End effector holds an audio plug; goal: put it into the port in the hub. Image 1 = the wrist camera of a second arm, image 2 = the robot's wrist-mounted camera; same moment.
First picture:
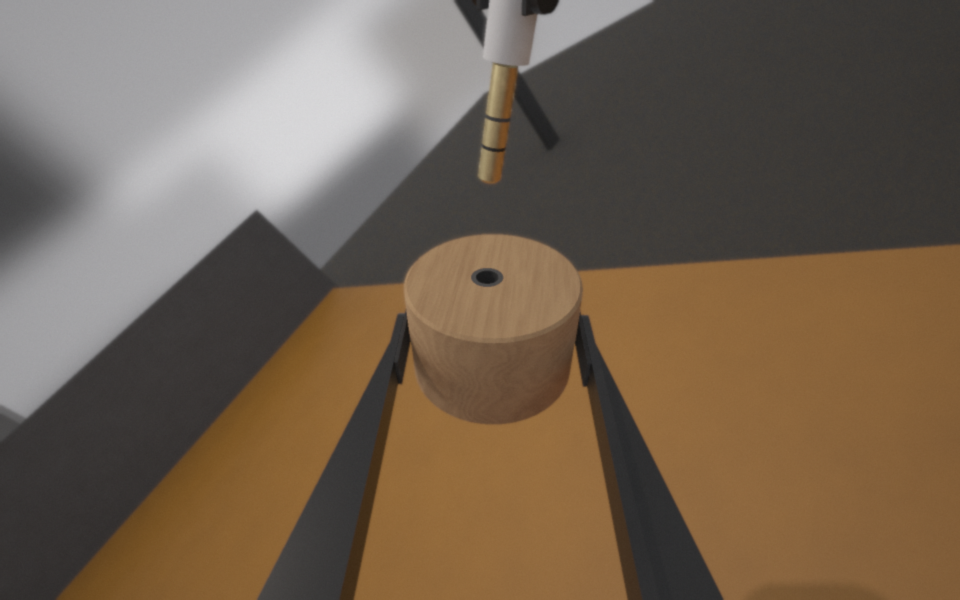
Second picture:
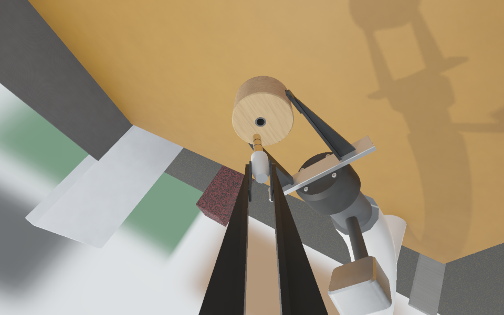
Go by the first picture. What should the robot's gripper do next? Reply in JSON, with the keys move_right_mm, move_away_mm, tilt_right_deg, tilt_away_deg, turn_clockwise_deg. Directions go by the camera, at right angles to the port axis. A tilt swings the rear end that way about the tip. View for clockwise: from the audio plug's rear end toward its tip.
{"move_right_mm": -0.5, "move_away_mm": -5.4, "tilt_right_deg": -8, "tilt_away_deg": -3, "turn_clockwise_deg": 0}
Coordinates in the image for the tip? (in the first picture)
[489, 180]
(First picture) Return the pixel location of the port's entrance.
[487, 277]
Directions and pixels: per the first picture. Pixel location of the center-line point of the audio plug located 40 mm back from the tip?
[513, 11]
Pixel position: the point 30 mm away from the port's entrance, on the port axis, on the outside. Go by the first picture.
[487, 185]
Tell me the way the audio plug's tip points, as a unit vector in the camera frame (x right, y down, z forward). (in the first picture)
[-0.13, 0.81, 0.58]
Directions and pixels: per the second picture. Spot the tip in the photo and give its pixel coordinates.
[256, 136]
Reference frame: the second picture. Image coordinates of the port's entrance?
[260, 122]
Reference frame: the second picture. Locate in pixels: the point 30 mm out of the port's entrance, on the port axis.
[260, 142]
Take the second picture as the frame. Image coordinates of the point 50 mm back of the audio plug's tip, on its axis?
[261, 175]
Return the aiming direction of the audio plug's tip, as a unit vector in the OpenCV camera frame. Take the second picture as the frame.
[-0.05, -0.53, 0.85]
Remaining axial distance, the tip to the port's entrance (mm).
29 mm
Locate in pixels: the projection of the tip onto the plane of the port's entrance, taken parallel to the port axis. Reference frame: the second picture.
[257, 117]
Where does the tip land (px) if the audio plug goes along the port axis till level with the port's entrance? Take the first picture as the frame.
[488, 266]
